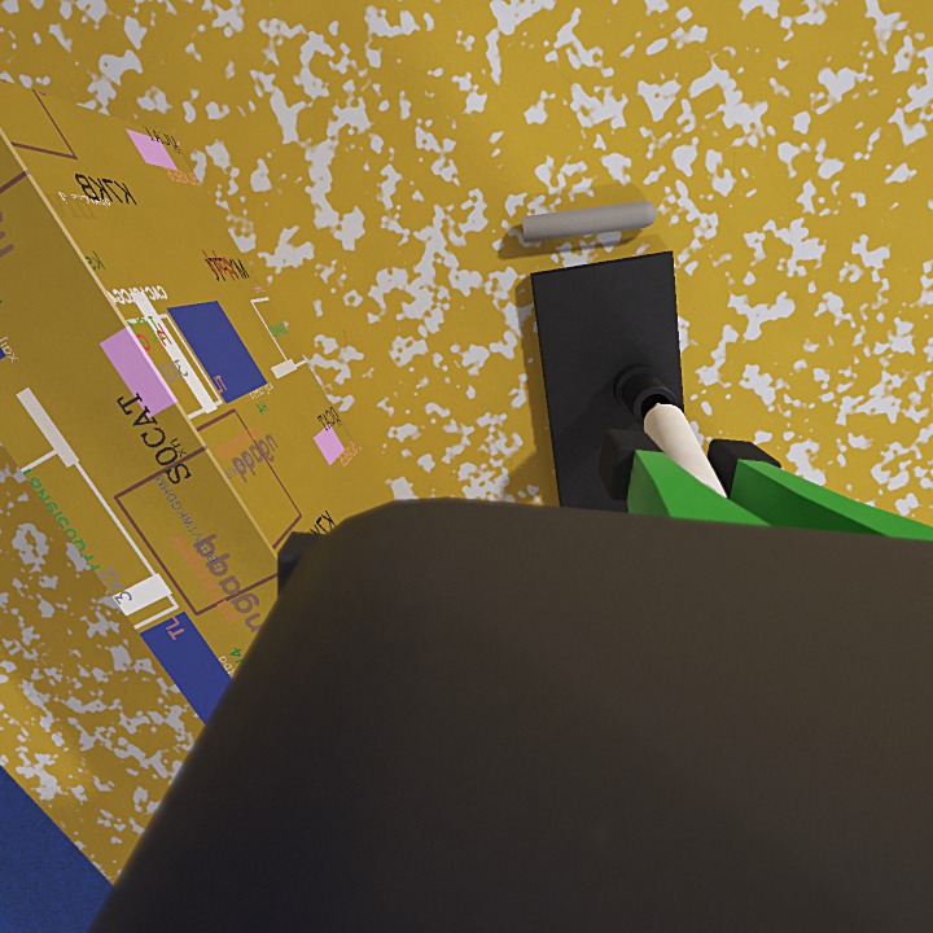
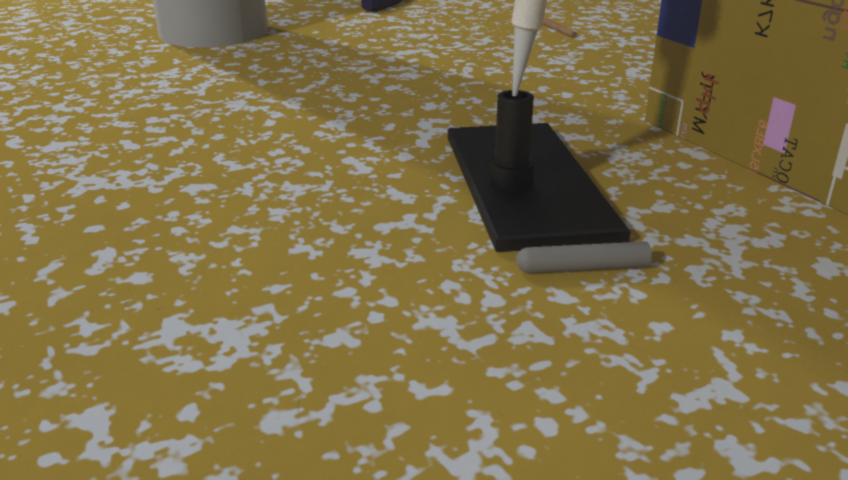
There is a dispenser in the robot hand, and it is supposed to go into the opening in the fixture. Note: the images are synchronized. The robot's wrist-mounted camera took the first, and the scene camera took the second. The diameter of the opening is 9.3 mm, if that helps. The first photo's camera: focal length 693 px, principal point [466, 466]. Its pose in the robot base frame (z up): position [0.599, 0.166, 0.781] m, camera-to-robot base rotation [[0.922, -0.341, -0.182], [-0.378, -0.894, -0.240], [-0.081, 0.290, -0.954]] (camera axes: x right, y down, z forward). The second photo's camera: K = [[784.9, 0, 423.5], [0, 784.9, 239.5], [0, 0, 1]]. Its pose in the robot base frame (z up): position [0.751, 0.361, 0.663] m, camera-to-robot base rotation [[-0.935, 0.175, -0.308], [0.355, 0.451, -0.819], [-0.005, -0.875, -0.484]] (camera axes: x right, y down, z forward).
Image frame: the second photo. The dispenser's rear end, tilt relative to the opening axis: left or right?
Right

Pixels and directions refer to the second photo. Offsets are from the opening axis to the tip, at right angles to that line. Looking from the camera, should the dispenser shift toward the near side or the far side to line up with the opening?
Far side

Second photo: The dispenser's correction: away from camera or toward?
Away from the camera.
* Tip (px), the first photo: [657, 405]
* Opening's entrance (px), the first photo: [655, 408]
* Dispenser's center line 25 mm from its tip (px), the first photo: [664, 423]
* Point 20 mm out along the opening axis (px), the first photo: [668, 423]
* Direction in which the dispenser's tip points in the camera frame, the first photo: [0.19, -0.27, 0.94]
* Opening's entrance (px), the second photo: [515, 95]
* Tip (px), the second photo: [514, 95]
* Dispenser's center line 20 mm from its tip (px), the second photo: [523, 42]
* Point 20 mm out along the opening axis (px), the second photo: [518, 41]
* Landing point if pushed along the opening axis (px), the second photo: [514, 96]
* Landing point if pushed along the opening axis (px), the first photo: [657, 405]

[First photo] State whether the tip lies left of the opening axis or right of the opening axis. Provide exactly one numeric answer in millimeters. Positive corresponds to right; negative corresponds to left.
+0.5

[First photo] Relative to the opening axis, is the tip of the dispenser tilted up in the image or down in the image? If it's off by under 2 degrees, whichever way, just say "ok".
ok

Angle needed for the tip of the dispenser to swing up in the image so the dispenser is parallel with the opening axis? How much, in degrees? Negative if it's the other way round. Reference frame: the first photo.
+1
